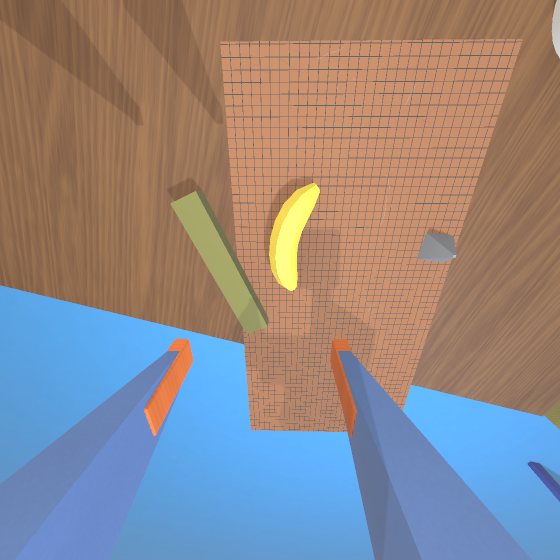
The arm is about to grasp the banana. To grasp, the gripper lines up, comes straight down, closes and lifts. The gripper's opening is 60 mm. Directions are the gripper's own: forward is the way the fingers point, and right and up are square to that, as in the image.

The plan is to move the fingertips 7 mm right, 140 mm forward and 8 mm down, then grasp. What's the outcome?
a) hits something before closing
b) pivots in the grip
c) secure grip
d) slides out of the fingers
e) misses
e
